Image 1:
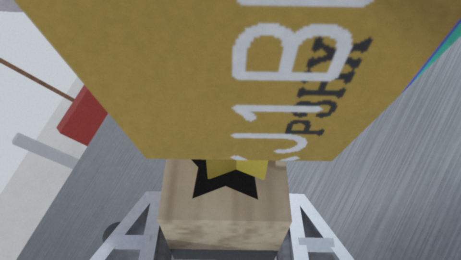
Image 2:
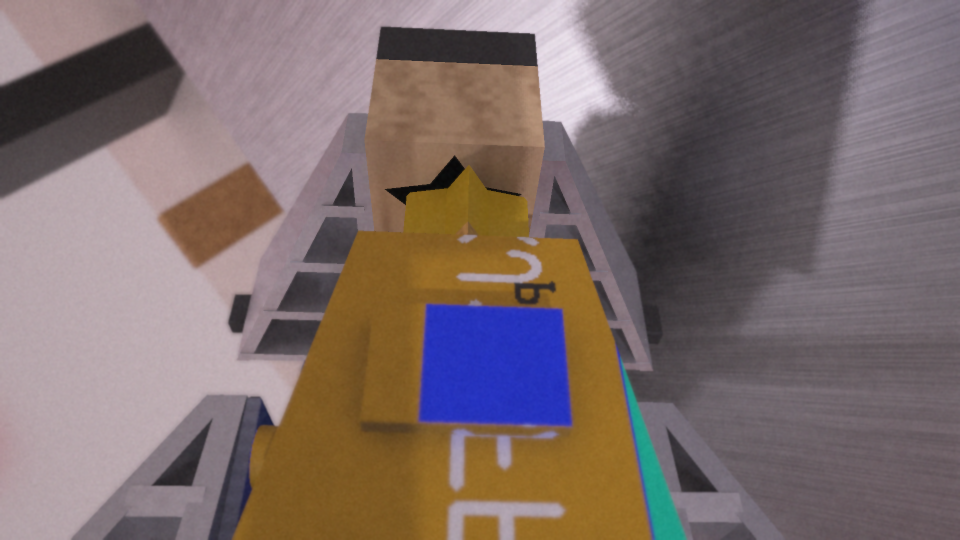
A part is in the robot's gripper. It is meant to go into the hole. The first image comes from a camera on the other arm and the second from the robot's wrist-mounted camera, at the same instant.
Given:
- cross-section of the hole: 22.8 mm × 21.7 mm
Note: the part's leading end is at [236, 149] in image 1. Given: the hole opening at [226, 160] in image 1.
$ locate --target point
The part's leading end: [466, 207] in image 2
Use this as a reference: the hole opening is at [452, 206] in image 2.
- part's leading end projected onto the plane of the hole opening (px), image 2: [466, 199]
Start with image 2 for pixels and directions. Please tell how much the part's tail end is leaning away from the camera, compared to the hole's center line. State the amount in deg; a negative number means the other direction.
-1
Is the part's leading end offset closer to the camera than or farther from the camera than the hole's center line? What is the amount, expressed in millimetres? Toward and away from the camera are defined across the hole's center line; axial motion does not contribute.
closer, 1.8 mm
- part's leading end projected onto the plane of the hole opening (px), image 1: [235, 153]
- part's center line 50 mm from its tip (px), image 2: [459, 511]
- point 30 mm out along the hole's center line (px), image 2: [448, 363]
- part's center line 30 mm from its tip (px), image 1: [241, 40]
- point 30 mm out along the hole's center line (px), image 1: [227, 59]
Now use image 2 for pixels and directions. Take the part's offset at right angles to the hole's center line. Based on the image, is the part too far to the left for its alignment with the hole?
No
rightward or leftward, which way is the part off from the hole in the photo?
rightward
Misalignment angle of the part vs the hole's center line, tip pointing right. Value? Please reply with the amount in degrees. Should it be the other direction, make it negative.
0
